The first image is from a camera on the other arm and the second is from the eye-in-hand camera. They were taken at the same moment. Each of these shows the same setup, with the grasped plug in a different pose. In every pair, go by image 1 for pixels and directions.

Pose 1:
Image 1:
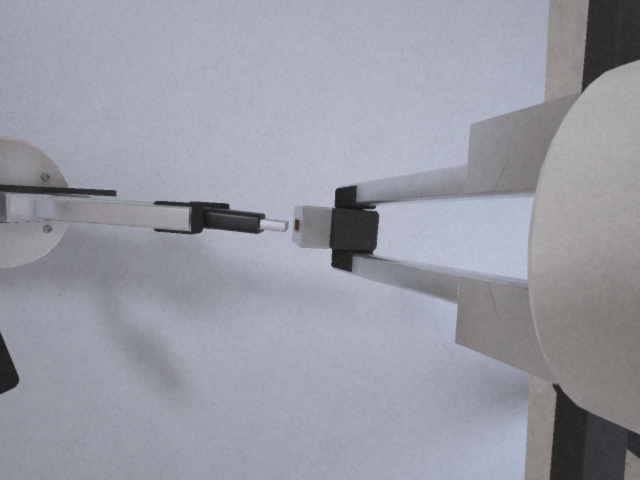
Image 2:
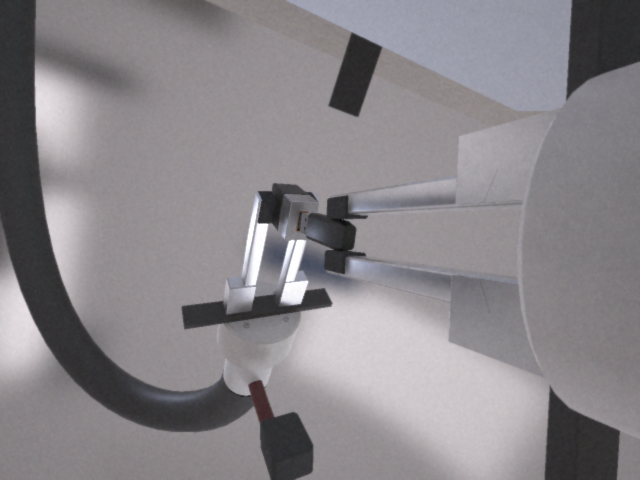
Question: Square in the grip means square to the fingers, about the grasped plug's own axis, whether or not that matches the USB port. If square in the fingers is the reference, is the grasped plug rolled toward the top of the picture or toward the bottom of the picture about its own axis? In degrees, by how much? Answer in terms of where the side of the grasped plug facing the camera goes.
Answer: up, 1°
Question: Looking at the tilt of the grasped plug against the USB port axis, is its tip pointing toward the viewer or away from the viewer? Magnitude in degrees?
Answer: toward, 15°
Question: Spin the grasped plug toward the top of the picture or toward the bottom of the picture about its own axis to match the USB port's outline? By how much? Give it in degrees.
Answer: up, 2°
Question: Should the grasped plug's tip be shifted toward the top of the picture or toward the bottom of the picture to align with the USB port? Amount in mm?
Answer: up, 0.9 mm

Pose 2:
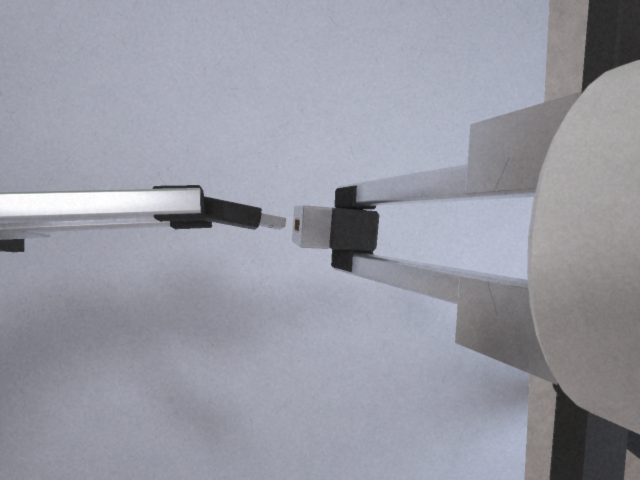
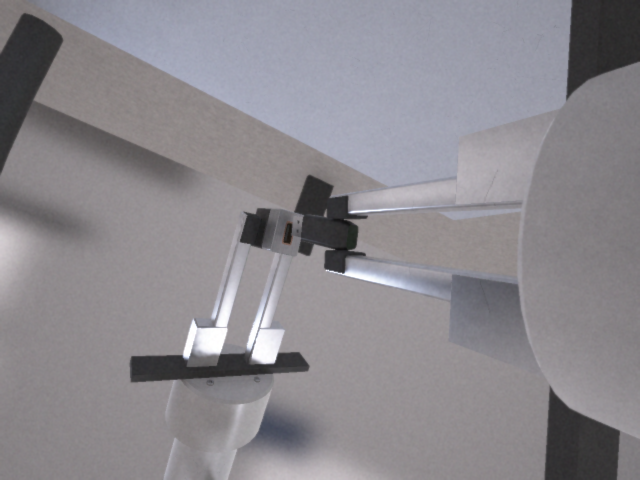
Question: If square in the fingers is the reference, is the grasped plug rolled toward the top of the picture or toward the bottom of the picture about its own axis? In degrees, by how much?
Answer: up, 1°
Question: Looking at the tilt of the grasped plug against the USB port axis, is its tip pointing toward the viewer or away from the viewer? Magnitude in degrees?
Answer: away, 2°
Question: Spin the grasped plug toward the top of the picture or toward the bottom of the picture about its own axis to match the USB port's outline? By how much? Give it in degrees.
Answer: down, 11°
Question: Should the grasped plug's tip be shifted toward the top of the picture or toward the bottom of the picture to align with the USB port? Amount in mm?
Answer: 0.0 mm
